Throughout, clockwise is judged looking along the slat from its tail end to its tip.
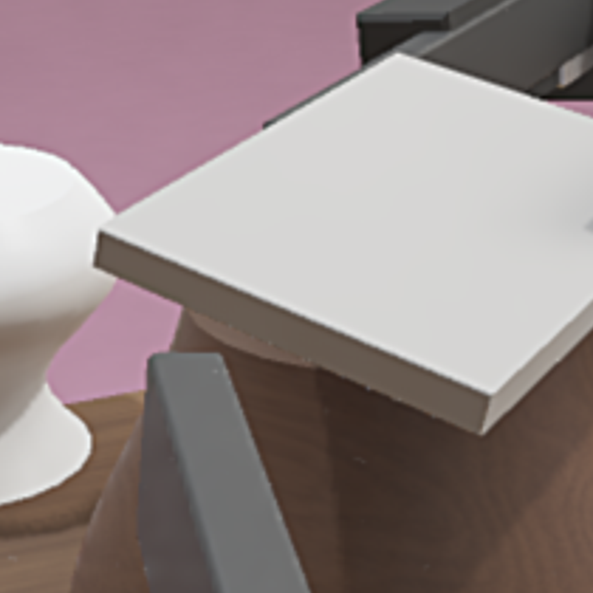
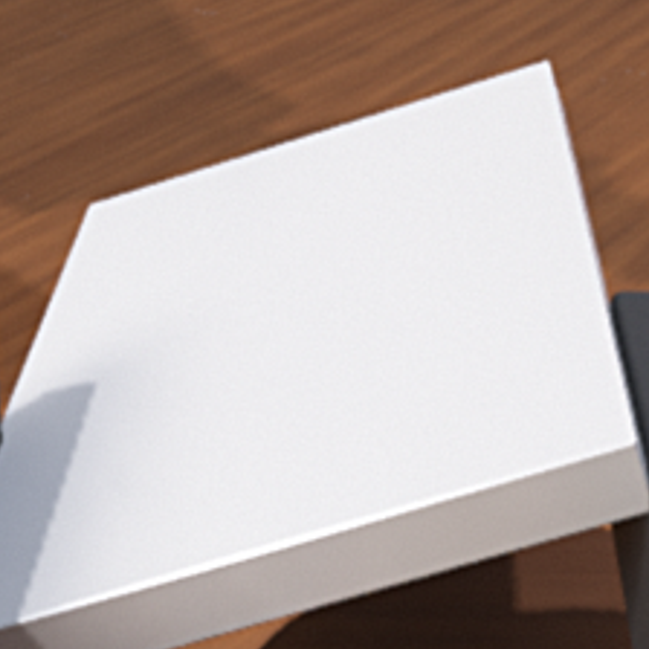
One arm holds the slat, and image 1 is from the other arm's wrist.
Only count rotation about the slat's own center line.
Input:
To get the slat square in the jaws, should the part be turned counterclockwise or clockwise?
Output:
clockwise
